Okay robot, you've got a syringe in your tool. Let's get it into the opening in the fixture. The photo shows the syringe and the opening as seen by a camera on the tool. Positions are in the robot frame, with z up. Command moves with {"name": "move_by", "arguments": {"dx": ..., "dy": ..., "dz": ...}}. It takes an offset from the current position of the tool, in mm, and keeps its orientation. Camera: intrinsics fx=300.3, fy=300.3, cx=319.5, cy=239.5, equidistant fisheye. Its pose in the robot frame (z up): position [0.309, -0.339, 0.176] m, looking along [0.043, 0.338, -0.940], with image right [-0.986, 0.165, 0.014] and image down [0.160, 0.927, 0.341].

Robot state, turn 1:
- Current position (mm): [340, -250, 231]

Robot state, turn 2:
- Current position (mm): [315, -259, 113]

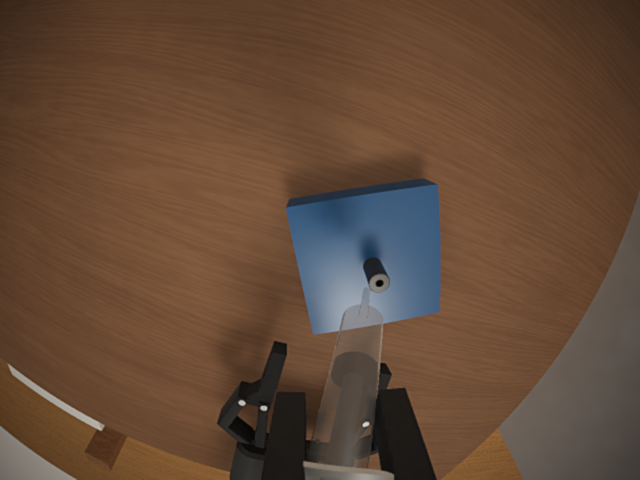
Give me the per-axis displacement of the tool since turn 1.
[-25, -9, -118]
